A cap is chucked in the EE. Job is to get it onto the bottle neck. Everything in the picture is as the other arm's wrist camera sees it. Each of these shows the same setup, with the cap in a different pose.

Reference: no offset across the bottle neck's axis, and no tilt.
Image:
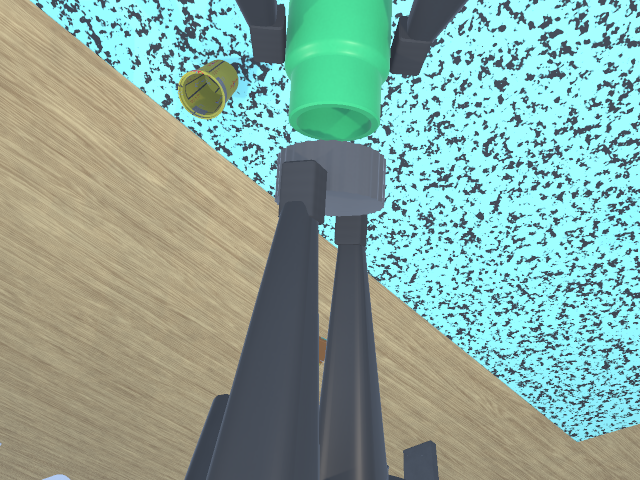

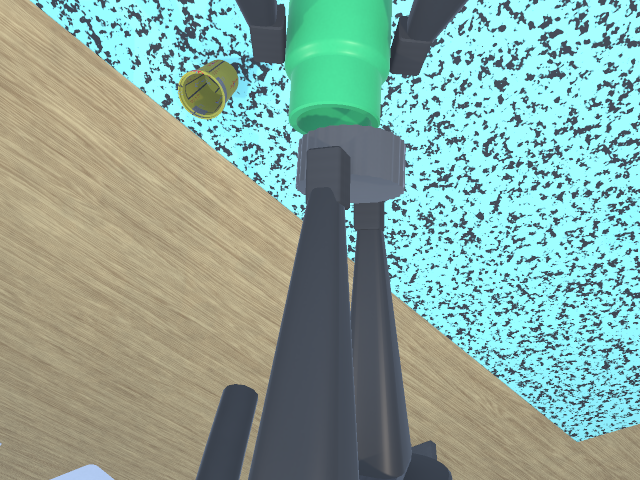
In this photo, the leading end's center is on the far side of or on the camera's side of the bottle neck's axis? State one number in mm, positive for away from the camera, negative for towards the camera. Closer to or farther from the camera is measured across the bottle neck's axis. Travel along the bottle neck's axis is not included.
1
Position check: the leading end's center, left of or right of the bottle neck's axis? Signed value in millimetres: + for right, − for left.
6

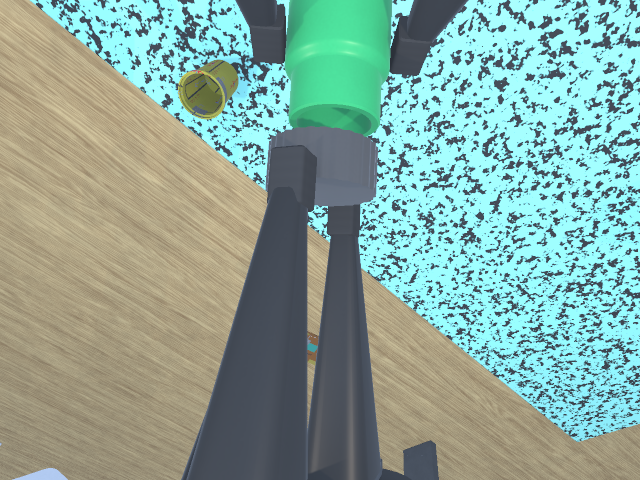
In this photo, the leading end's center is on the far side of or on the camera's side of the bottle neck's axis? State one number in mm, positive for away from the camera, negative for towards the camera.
-2
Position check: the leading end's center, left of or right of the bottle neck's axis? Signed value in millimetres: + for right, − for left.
-3

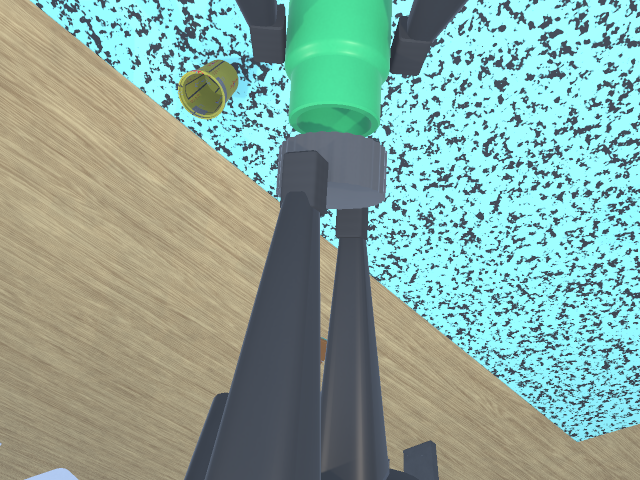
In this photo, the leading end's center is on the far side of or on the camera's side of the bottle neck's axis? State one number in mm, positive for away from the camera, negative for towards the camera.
0
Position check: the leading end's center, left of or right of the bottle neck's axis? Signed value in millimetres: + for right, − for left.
0

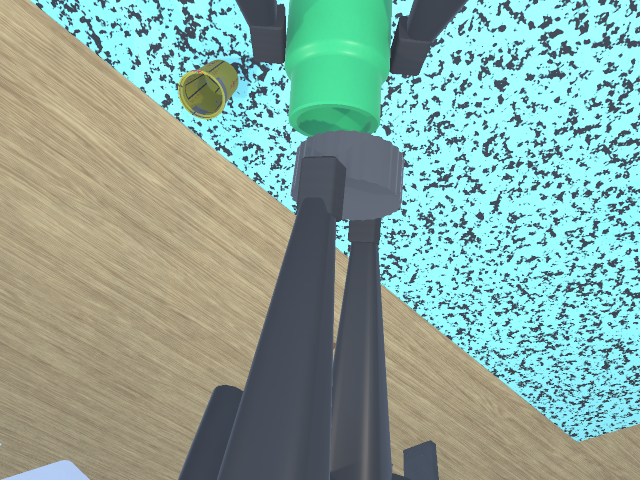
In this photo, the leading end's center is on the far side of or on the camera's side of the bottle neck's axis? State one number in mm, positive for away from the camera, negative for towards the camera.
0
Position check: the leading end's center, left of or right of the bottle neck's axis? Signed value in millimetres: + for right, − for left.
5

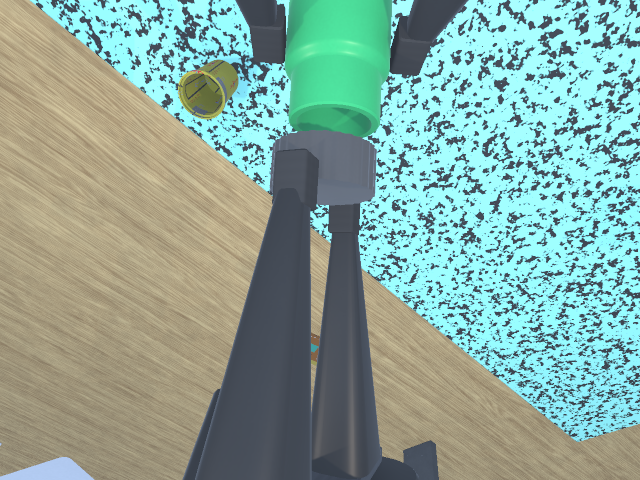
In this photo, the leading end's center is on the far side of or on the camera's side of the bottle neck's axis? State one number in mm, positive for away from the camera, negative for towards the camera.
4
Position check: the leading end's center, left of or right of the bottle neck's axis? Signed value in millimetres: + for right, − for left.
-2

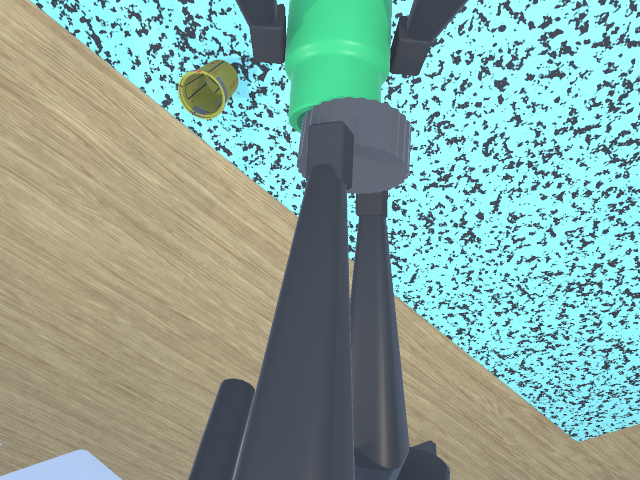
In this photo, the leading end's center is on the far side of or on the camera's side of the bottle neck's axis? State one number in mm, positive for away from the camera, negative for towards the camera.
-2
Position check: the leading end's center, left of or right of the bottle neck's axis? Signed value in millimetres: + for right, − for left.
7

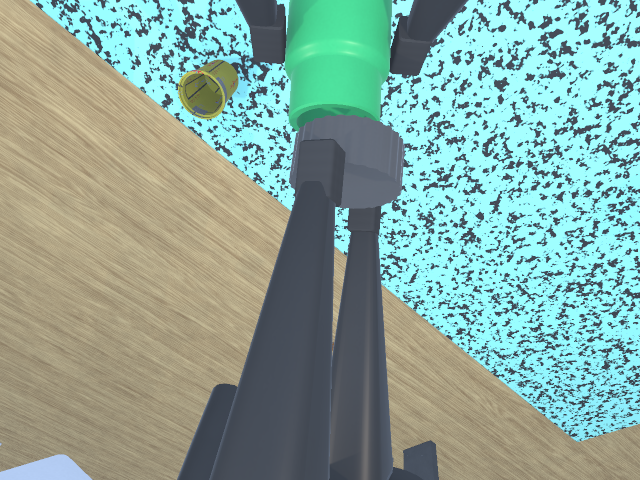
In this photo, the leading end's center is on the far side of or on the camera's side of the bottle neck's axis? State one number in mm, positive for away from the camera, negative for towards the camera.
-2
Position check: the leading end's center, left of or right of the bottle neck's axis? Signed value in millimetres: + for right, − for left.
5
